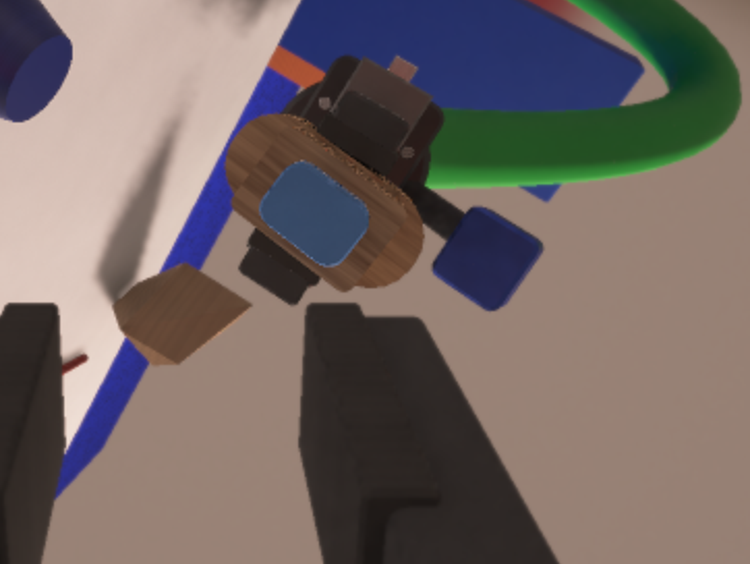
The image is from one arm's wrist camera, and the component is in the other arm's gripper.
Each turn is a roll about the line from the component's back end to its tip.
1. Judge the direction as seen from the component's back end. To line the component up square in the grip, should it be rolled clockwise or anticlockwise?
clockwise
